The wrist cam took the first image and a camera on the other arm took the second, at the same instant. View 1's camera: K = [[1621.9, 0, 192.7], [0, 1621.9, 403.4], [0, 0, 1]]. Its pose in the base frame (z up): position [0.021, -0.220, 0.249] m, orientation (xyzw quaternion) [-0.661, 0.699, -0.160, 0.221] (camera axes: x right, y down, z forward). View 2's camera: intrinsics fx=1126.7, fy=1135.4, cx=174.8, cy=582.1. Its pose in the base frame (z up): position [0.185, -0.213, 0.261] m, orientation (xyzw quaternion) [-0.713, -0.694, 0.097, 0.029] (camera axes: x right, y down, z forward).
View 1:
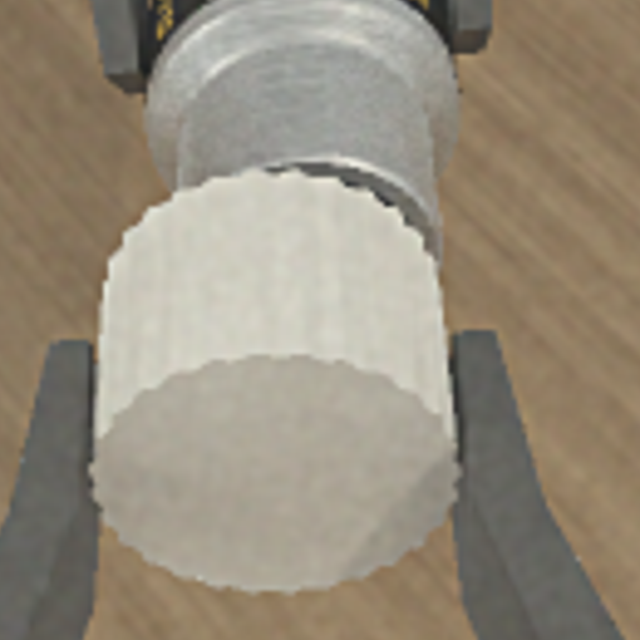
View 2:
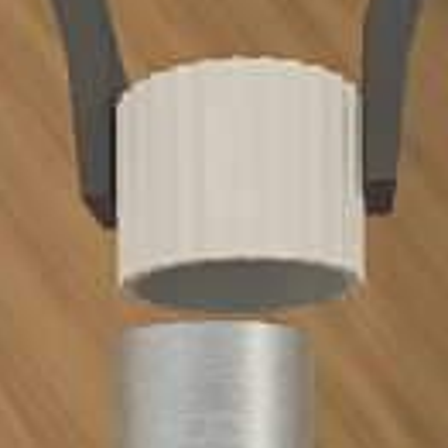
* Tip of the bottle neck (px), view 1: (309, 263)
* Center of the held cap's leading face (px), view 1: (270, 300)
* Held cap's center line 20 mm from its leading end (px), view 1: (273, 447)
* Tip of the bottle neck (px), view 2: (211, 337)
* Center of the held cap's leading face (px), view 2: (240, 288)
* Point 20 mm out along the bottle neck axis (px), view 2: (210, 194)
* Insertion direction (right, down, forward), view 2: [0.01, 1.00, 0.02]
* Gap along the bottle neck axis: 6.5 mm
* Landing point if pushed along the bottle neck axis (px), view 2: (240, 335)
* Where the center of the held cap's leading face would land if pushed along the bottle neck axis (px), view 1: (269, 257)
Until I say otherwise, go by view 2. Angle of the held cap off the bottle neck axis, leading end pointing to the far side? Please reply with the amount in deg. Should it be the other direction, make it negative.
0.0
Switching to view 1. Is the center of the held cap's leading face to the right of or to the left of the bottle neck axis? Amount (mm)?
Left, 4.2 mm
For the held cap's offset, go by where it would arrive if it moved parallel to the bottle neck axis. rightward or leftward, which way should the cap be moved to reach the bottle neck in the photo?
rightward
